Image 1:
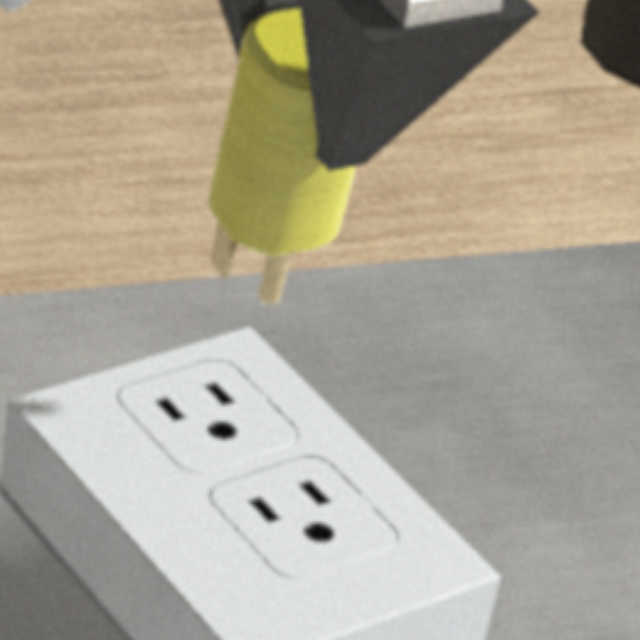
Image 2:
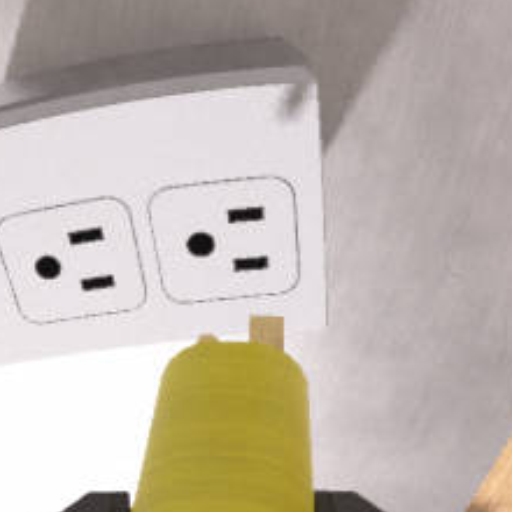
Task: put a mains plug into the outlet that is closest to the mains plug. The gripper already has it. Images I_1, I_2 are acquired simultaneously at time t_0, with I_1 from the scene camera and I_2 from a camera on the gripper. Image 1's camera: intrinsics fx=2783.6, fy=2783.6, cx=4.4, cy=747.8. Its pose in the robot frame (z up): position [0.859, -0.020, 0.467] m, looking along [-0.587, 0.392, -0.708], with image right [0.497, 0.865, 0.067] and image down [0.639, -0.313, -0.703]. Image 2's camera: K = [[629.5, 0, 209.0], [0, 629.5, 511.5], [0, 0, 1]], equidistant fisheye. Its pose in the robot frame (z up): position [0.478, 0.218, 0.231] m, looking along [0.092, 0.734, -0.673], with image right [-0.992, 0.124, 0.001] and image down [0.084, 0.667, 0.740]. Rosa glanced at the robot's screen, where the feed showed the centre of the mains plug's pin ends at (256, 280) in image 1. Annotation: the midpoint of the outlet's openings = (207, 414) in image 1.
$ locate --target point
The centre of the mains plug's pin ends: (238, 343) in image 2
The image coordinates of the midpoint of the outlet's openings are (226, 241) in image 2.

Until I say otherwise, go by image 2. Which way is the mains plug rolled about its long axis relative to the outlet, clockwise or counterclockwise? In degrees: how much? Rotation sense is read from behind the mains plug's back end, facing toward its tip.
7° clockwise

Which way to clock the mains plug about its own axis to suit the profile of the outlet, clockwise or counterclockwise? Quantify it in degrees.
7° counterclockwise

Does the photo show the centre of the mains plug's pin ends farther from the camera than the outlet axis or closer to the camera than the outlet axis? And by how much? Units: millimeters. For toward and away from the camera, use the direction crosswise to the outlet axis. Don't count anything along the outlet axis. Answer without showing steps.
8 mm farther

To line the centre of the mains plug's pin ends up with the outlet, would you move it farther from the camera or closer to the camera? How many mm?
8 mm closer

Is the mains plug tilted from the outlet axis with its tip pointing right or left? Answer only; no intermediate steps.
right
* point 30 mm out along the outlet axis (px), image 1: (224, 301)
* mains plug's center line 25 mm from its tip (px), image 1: (280, 184)
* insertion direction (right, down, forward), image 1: [-0.07, 0.70, 0.71]
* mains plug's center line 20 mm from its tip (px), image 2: (233, 409)
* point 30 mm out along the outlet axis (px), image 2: (230, 302)
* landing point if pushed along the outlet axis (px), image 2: (233, 272)
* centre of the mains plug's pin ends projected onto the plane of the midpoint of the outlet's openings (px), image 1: (236, 402)
